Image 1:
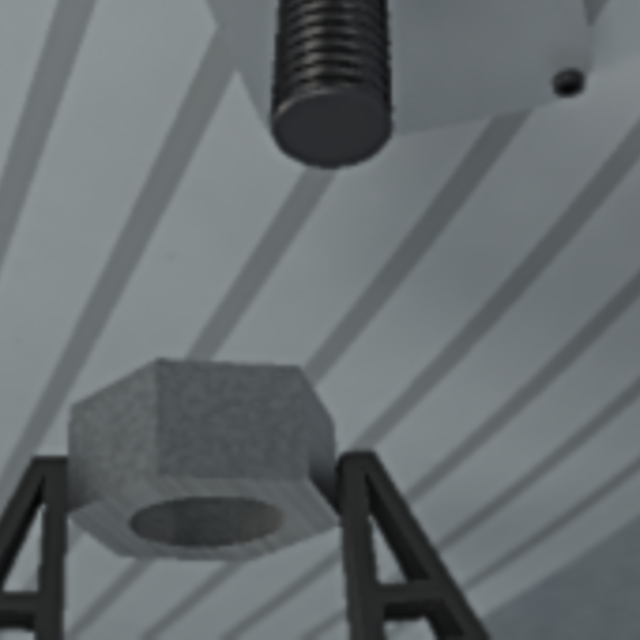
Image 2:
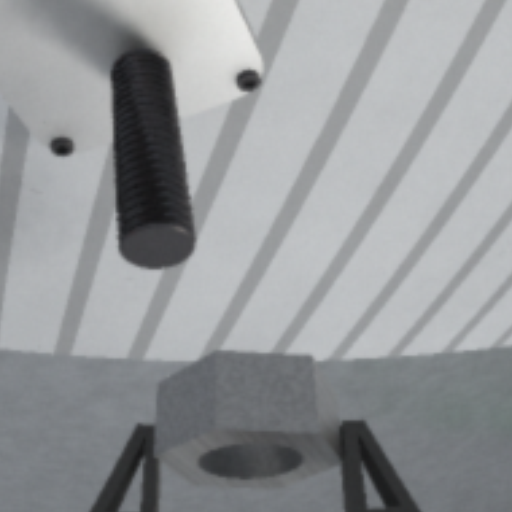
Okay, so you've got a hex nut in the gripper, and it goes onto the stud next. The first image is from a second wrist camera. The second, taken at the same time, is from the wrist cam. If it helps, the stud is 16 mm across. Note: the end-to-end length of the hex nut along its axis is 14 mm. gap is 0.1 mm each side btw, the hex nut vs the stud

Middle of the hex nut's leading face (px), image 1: (204, 413)
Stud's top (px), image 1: (331, 132)
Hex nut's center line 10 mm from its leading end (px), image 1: (206, 493)
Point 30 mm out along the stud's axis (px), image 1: (325, 331)
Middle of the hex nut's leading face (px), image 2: (248, 388)
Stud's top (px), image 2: (157, 249)
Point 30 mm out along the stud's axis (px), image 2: (172, 381)
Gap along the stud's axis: 37 mm
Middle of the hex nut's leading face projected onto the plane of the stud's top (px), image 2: (218, 217)
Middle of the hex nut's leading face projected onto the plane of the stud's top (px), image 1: (231, 169)
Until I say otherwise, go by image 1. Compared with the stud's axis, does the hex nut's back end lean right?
Yes
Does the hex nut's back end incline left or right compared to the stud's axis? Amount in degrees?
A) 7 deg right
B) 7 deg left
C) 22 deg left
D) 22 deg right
A
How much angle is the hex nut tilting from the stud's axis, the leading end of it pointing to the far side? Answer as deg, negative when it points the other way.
-2
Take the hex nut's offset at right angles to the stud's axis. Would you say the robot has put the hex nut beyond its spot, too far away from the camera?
Yes
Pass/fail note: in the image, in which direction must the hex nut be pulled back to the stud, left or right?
Right
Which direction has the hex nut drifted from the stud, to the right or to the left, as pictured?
It has drifted to the left.
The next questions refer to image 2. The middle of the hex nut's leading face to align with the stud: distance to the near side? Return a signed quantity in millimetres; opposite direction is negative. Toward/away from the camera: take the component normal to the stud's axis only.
-8
